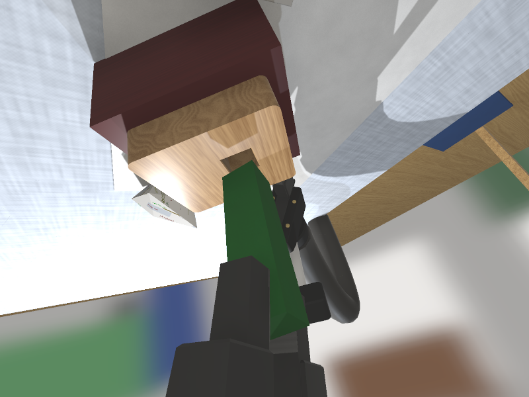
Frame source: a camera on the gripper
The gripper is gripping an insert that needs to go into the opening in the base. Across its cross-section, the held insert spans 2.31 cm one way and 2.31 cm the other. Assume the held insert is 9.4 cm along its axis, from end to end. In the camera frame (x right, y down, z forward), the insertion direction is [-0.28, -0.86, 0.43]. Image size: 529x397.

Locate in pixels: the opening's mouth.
(241,163)
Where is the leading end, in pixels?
(246,180)
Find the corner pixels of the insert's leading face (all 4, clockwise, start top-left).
(222,177), (251,159), (269,182), (241,197)
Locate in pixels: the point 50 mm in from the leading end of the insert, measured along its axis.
(257,239)
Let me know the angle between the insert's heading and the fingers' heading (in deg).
12°
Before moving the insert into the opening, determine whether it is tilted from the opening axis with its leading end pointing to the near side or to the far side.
far side
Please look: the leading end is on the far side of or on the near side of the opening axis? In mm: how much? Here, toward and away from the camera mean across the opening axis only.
near side, 10.4 mm
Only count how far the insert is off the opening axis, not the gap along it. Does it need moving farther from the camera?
Yes.
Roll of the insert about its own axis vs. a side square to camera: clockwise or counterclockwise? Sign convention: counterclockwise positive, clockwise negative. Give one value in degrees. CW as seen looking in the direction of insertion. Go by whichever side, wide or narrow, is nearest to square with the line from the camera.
+25
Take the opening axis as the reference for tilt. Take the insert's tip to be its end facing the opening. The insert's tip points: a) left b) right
b
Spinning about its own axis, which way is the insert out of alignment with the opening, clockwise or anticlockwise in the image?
It's out anticlockwise.
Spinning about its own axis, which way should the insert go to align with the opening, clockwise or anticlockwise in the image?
It should go clockwise.
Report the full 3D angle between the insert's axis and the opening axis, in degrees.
20°
